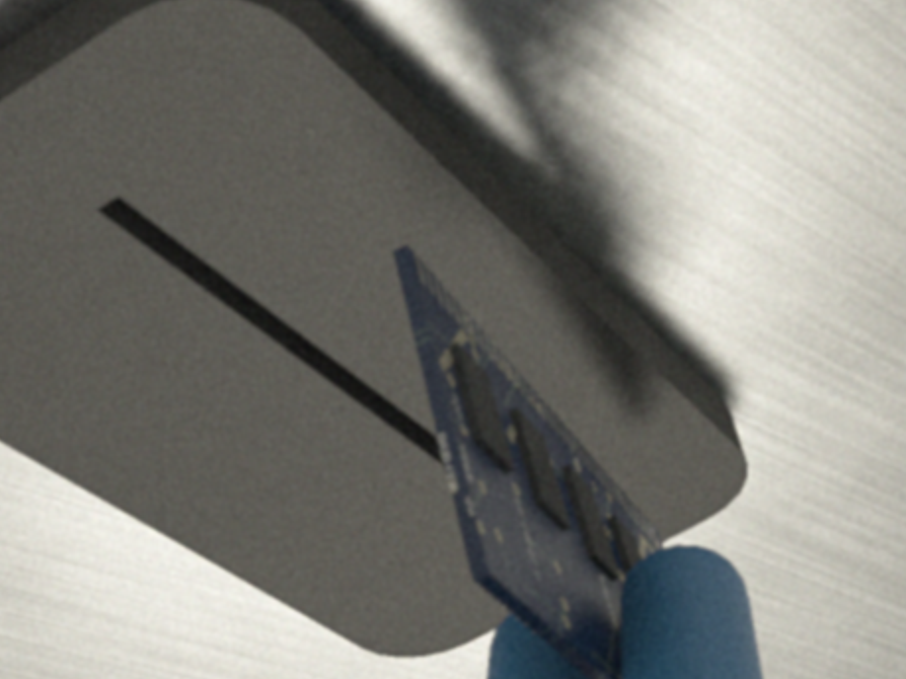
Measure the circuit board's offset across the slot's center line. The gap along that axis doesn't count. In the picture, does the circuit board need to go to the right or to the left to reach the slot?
It needs to go to the left.

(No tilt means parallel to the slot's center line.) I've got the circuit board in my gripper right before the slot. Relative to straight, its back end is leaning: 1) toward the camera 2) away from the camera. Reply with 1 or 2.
2

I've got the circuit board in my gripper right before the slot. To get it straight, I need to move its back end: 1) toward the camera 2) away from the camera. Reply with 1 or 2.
1

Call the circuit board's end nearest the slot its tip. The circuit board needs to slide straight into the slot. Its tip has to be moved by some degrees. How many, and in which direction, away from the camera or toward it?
4 degrees, away from the camera.

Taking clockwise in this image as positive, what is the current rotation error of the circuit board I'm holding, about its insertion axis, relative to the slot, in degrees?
+9°

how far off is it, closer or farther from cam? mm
closer, 4.2 mm

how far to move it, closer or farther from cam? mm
farther, 4.2 mm

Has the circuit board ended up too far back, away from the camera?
No

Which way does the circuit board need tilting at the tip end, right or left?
Right
